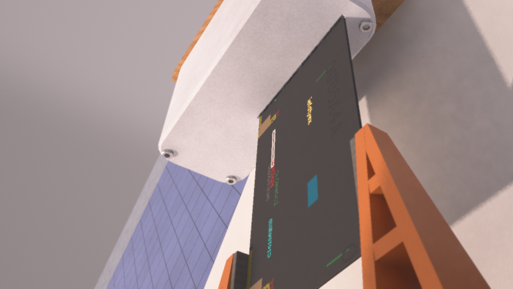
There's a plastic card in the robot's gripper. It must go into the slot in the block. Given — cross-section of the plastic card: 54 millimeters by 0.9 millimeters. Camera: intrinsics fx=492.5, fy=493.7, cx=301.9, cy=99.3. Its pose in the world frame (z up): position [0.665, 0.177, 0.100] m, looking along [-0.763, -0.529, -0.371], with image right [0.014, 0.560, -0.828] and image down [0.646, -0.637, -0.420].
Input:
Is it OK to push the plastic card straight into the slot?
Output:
Yes. It's lined up and straight, so guide it straight in.
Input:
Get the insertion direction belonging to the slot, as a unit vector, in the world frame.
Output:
[-1.00, 0.00, 0.00]
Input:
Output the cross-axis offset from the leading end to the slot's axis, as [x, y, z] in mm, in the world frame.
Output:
[0.0, -0.1, 0.1]
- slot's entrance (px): (298, 71)
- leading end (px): (298, 71)
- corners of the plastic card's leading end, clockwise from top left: (340, 19), (342, 21), (263, 116), (261, 115)
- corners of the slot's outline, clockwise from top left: (340, 18), (343, 19), (262, 117), (259, 115)
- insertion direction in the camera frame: [-0.01, -0.65, 0.76]
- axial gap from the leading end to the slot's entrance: 0.2 mm
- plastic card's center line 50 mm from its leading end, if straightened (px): (300, 178)
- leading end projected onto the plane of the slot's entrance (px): (298, 71)
